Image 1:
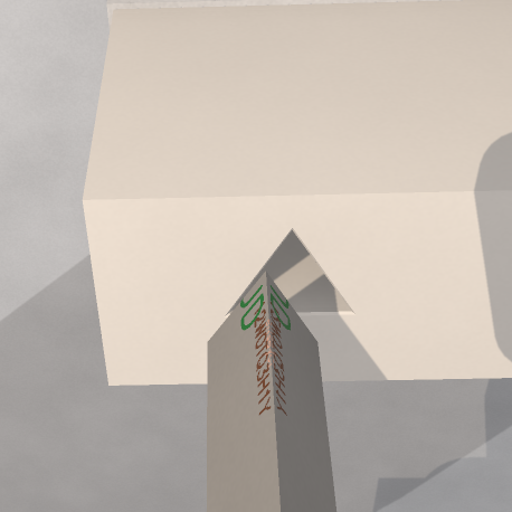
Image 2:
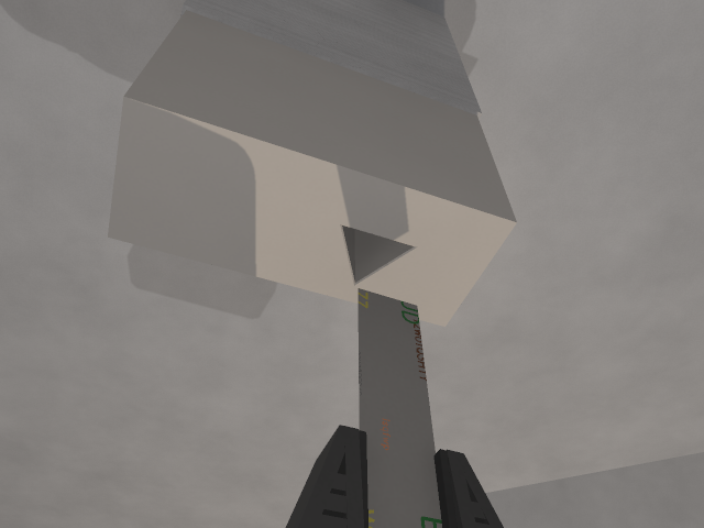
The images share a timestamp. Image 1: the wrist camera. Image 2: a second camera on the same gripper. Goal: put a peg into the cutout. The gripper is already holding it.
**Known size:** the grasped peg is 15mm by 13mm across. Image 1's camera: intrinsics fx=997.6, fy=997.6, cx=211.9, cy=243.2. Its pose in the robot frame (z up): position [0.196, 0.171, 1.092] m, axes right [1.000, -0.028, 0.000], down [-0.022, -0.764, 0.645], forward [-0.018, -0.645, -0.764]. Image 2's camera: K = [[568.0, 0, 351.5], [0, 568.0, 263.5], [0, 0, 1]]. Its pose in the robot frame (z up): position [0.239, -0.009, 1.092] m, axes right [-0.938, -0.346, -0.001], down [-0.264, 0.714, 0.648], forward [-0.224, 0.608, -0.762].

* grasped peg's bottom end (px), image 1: (263, 319)
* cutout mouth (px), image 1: (290, 288)
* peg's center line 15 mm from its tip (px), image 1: (268, 405)
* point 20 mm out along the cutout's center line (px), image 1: (299, 391)
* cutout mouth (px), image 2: (370, 253)
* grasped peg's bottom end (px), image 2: (380, 309)
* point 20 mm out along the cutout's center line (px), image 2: (372, 311)
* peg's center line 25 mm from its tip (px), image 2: (385, 397)
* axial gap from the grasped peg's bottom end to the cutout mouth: 12.2 mm
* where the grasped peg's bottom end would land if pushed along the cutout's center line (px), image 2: (378, 274)
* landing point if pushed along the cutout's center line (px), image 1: (260, 258)

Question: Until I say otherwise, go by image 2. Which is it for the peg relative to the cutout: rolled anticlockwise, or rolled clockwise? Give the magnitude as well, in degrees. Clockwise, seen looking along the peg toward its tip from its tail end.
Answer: clockwise, 2 deg

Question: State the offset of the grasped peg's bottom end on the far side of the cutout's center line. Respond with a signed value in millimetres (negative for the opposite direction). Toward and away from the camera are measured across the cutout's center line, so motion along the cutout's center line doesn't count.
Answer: 7.1

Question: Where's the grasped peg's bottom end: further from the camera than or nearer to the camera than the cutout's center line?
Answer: further

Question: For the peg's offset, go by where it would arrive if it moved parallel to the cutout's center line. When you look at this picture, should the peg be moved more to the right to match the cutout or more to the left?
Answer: left

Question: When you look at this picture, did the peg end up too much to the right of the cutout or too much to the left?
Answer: right

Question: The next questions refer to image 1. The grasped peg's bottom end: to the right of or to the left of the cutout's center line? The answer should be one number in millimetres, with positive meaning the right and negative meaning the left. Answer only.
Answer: -4.1
